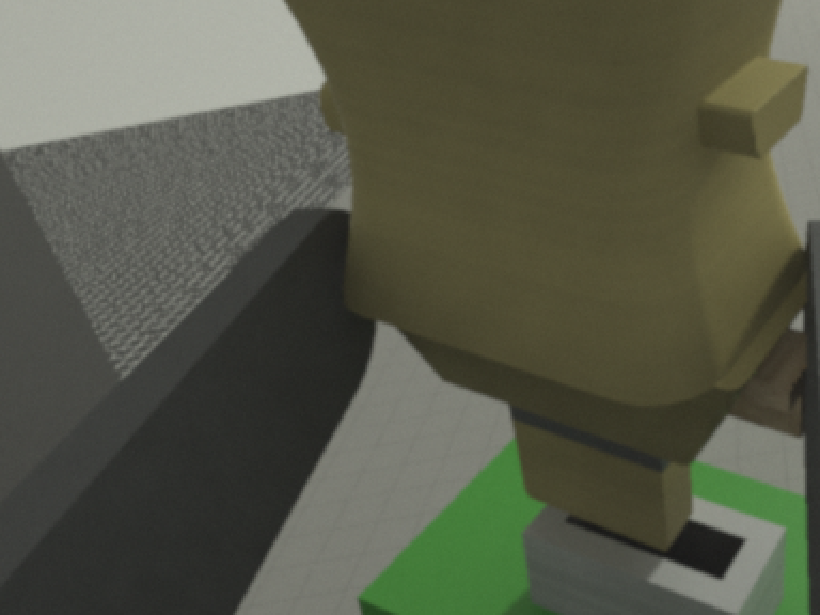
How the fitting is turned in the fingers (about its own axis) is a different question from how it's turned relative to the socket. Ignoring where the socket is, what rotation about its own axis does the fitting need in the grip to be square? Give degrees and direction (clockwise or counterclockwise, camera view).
25° counterclockwise

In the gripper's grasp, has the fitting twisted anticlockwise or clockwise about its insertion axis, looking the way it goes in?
Clockwise

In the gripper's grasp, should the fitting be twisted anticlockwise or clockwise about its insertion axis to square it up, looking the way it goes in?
Anticlockwise

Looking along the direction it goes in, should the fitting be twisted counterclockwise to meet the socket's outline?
Yes.

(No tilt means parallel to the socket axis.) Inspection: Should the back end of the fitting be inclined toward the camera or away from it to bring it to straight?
The back end should be inclined 2° away from the camera.

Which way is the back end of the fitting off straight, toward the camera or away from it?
Toward the camera, by 2°.

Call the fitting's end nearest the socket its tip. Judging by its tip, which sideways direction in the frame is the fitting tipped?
Right

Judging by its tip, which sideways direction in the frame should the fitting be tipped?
Left

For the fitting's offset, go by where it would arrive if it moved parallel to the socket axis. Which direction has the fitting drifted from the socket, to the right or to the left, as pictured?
It has drifted to the left.

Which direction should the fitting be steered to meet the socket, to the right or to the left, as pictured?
It should be steered to the right.

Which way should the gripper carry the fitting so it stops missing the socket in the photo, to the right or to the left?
It should carry it to the right.

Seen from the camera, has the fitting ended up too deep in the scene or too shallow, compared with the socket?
Too deep

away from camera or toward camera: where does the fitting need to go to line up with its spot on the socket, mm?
toward camera, 3.9 mm

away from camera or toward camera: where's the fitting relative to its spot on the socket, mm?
away from camera, 3.9 mm
